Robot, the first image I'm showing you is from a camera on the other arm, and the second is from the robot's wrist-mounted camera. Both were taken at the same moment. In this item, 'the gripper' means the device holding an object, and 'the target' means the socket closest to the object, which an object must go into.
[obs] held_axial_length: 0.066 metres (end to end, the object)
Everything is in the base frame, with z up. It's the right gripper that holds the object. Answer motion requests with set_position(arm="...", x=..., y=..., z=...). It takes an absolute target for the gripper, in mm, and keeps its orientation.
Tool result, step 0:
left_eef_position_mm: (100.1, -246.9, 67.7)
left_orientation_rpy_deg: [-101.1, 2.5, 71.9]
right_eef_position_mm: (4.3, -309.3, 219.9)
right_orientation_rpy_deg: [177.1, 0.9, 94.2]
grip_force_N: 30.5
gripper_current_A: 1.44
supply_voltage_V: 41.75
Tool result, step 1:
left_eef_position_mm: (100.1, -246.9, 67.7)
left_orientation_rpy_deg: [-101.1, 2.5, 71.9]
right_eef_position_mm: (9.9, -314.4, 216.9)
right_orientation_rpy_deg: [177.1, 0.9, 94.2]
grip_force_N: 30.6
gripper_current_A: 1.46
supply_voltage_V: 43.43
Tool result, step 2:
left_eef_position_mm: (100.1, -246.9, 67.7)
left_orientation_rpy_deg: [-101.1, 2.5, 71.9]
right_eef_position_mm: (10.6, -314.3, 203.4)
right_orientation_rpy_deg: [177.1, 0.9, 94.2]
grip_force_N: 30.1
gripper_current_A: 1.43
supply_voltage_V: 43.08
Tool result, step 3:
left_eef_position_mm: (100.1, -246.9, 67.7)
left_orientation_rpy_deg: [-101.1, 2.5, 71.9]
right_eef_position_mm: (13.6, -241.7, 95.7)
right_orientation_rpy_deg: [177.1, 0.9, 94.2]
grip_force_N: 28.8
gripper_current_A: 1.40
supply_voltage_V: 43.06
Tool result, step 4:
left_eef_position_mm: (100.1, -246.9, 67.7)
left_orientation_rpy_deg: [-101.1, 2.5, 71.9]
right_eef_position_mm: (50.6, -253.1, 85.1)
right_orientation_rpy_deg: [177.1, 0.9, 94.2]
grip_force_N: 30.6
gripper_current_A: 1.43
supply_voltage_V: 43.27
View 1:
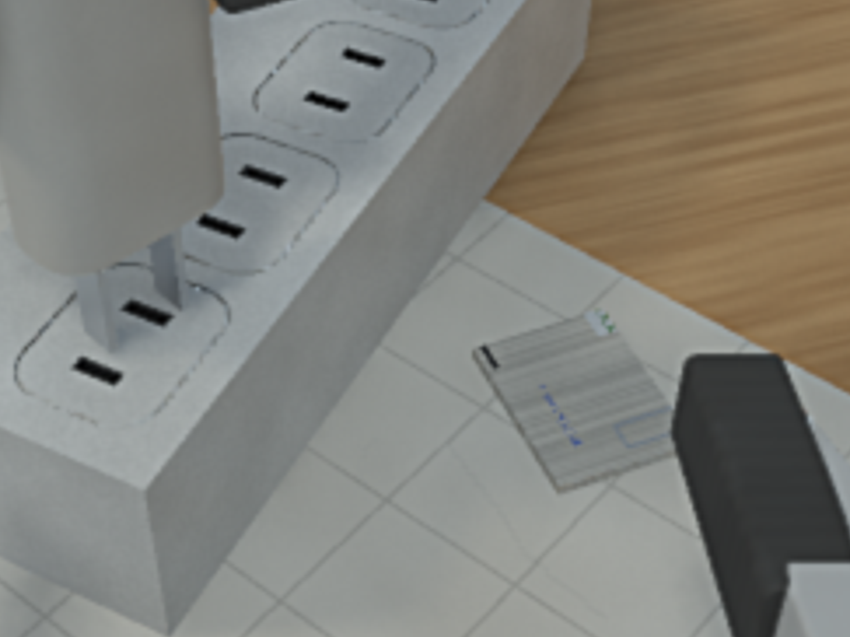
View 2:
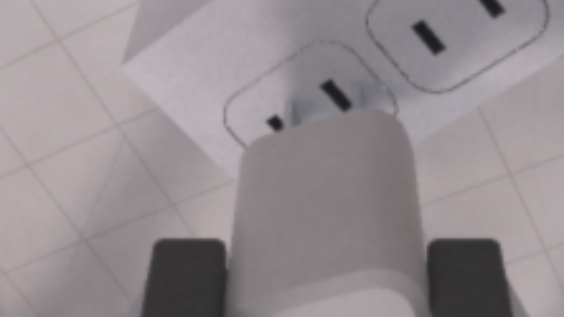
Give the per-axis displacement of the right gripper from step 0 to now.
(46.3, 56.2, -134.8)

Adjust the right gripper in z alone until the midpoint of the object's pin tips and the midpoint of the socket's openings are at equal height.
set_position(arm="right", x=50.6, y=-253.1, z=84.6)
